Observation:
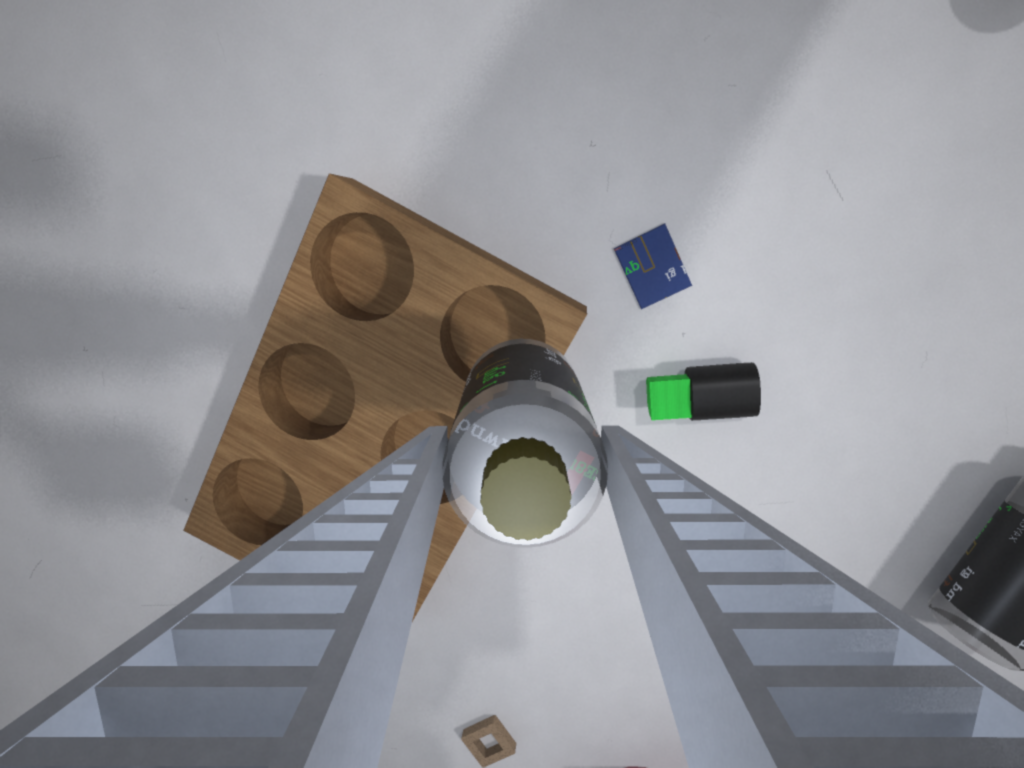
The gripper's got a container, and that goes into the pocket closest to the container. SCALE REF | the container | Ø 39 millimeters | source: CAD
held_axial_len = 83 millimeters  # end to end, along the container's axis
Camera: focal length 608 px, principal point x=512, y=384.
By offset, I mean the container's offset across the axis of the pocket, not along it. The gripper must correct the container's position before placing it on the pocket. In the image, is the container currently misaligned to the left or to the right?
To the right

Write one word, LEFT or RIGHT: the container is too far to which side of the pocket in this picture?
RIGHT

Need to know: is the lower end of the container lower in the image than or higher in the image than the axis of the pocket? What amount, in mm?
Lower, 12.2 mm

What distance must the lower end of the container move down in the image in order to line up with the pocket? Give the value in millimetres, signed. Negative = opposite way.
-12.2

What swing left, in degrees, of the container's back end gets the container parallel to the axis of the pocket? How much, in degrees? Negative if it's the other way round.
6
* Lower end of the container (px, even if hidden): x=522, y=393
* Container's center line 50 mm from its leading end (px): x=524, y=444
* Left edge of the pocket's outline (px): x=440, y=337
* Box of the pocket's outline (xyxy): [440, 285, 545, 389]
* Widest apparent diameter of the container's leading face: 101 px
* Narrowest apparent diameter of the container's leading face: 97 px
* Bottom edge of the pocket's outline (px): x=492, y=390
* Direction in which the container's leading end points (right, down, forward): [0.01, -0.26, 0.97]
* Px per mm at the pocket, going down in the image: 2.5
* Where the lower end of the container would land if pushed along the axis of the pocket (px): x=530, y=369
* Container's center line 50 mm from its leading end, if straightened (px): x=504, y=442
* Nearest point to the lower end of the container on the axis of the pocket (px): x=477, y=357
